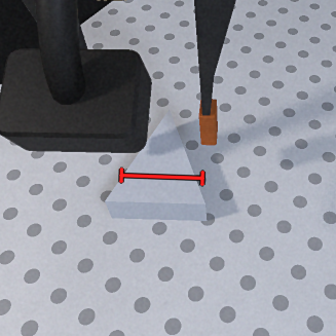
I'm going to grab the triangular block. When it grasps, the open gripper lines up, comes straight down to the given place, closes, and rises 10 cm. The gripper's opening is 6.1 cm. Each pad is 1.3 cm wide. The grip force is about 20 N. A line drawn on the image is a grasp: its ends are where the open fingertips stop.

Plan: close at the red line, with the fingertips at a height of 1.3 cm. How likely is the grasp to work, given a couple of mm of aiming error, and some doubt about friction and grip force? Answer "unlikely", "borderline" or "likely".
likely
